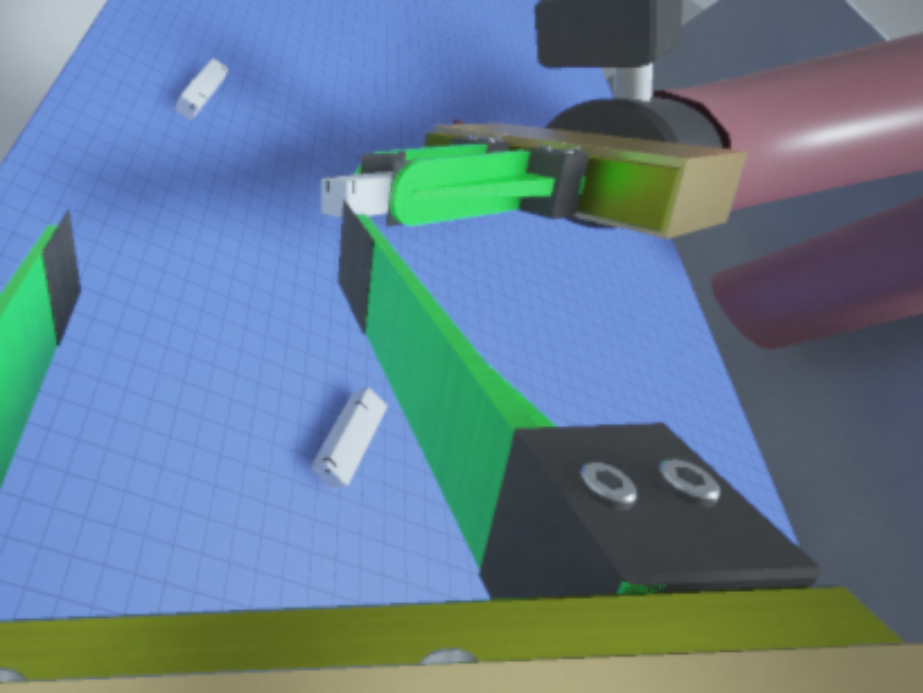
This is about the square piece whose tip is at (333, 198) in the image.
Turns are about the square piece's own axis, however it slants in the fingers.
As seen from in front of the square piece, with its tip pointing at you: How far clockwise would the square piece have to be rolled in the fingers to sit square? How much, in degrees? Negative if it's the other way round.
8
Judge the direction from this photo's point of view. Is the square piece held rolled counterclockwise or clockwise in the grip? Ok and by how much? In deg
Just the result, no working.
8° counterclockwise
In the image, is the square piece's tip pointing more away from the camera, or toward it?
toward
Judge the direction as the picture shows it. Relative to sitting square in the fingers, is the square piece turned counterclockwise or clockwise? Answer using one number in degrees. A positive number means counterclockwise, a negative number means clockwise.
8
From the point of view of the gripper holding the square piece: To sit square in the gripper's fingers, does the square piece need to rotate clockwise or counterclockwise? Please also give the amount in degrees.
8° counterclockwise
